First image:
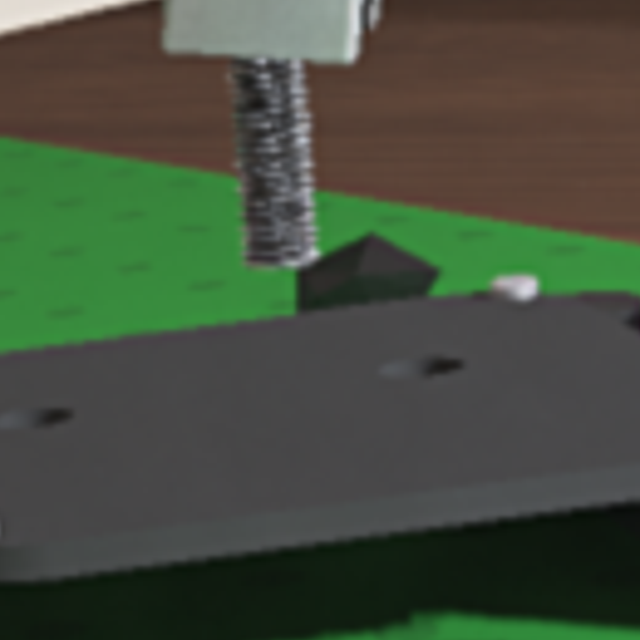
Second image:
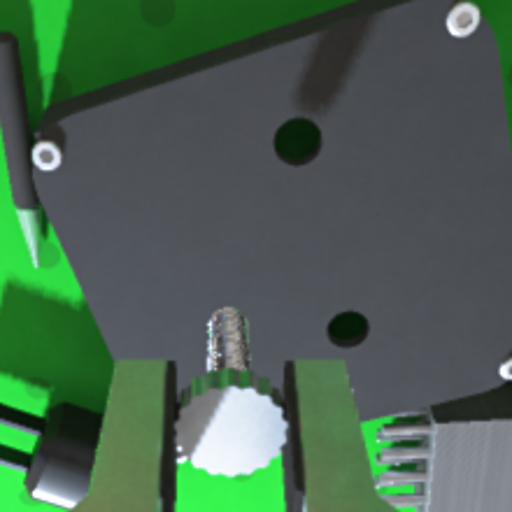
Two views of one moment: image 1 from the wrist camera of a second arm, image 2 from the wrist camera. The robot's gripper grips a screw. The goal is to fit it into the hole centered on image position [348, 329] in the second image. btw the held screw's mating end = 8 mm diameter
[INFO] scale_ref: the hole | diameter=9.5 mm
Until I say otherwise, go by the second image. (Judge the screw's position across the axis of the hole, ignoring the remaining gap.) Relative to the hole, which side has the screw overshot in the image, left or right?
Left
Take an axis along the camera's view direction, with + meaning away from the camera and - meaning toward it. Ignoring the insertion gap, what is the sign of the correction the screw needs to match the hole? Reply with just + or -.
+
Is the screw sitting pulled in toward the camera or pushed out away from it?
Pulled in toward the camera, 16.2 mm.
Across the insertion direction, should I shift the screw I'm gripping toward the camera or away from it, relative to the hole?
I should shift it away from the camera.
